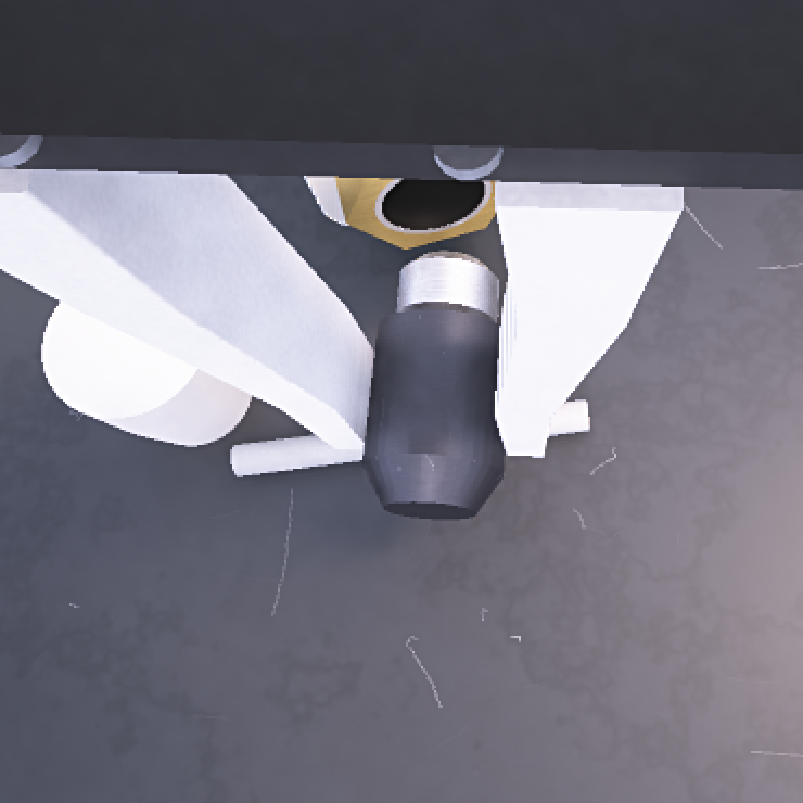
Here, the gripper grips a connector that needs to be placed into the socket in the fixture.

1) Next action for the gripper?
Swing the connector's rear end 18.6° to the right, pivoting on its tip. Shift the connector 9.7 mm toward the viewer. Then push it straight in.
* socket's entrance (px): (434, 200)
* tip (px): (451, 267)
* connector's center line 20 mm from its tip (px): (442, 367)
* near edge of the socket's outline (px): (425, 169)
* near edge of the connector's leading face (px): (446, 251)
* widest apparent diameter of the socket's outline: 106 px
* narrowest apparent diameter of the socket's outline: 59 px
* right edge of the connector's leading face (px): (485, 269)
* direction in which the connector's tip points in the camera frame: [0.04, -0.96, 0.28]
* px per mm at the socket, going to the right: 5.6
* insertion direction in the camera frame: [-0.28, -0.92, 0.27]
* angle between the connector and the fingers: 90.0°
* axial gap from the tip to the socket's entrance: 8.7 mm
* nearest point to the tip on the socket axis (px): (445, 241)
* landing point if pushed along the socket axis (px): (440, 228)
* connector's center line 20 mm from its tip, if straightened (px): (478, 363)
